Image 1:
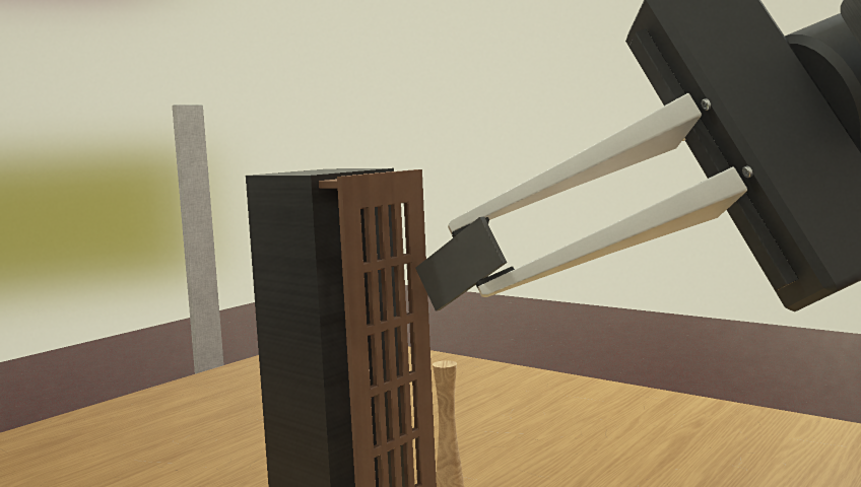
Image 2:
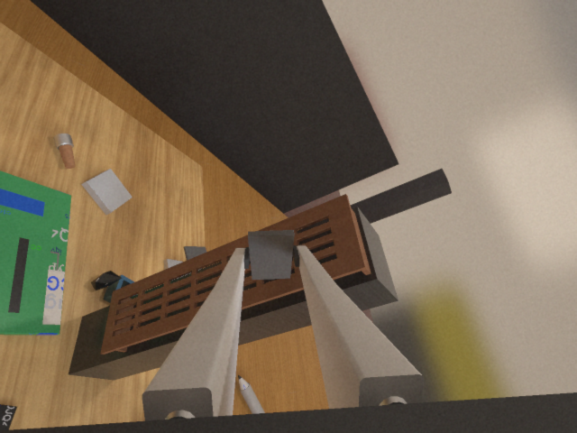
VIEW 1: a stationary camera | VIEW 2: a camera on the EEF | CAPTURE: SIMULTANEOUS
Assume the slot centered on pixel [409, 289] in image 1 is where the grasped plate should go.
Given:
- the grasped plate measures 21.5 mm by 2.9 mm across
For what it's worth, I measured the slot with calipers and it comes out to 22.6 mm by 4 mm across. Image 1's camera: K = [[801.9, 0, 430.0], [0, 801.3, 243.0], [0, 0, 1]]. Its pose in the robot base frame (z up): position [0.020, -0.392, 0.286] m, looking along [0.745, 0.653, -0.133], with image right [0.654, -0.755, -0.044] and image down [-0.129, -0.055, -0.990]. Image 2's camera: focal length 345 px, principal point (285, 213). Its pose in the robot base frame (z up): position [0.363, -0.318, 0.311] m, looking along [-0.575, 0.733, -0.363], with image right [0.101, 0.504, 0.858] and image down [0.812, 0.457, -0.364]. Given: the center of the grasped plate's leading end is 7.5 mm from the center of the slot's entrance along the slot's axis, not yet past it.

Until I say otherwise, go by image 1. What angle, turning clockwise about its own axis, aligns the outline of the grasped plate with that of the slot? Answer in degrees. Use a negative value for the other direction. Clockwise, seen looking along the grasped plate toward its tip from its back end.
-2

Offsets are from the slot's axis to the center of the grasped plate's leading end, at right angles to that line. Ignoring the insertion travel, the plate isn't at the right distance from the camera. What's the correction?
Bring it closer to the camera.

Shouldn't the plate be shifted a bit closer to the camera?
Yes

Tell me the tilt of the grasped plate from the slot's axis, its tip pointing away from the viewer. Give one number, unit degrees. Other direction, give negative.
11

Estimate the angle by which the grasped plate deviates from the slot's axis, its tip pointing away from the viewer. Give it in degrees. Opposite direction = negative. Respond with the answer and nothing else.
11

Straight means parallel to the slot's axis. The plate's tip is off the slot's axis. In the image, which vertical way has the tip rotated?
Down

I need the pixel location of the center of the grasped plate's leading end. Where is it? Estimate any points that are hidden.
(427, 289)

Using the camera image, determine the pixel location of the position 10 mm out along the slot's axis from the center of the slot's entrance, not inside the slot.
(426, 291)

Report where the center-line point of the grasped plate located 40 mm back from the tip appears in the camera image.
(485, 245)

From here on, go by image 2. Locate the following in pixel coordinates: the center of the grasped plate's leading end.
(271, 276)

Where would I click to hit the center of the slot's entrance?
(277, 275)

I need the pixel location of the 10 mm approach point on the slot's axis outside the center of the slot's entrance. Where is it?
(268, 269)

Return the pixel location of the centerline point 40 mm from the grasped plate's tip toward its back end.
(271, 238)

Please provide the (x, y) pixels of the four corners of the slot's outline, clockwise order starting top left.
(261, 278), (293, 266), (294, 272), (261, 284)

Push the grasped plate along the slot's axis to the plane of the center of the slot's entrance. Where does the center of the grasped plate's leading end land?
(278, 281)

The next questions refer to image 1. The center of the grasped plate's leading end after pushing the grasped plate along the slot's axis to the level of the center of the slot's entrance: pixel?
(414, 287)

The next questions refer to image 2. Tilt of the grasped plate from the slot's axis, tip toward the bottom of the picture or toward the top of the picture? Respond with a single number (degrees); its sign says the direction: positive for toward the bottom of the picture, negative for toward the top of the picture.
23

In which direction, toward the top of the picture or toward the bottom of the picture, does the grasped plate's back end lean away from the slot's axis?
Up

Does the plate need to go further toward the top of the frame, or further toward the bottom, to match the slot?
Further toward the top
